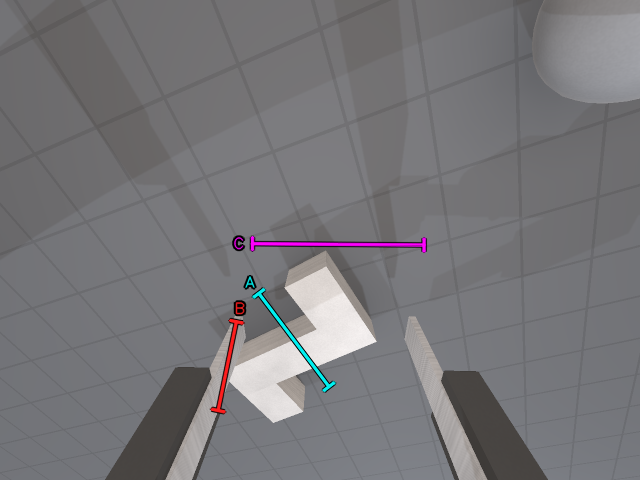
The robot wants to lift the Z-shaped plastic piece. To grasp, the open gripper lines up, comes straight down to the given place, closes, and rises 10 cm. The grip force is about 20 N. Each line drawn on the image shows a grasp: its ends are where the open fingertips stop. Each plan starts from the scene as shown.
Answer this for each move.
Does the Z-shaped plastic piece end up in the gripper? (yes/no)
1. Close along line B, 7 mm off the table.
no
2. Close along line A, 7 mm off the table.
yes
